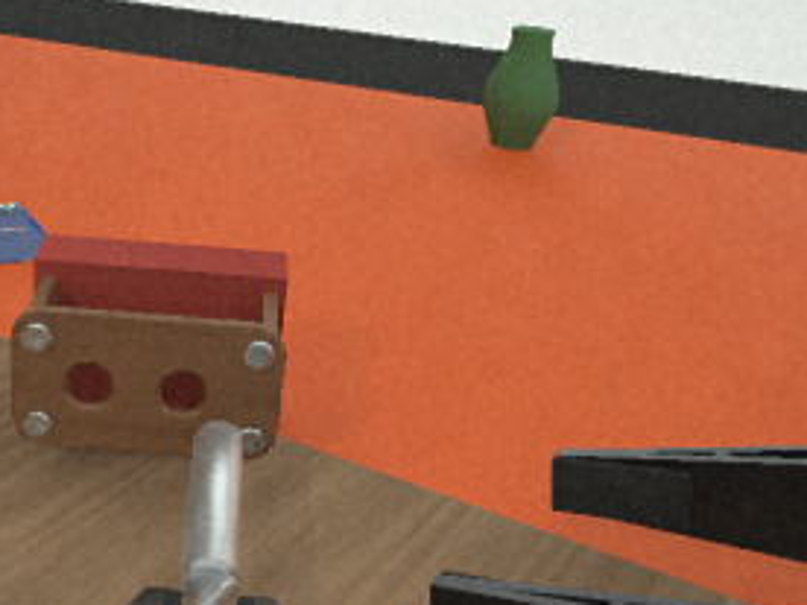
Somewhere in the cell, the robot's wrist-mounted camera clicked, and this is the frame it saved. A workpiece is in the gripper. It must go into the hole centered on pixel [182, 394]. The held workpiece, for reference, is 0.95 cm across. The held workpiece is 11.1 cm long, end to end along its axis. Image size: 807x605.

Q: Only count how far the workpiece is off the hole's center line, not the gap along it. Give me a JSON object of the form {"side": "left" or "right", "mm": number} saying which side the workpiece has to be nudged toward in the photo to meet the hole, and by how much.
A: {"side": "left", "mm": 8.2}

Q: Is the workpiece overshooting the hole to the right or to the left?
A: right

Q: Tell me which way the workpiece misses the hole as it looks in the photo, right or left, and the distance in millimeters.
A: Right, 8.2 millimeters

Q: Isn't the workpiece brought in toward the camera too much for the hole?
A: No

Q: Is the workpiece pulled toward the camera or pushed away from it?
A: pushed
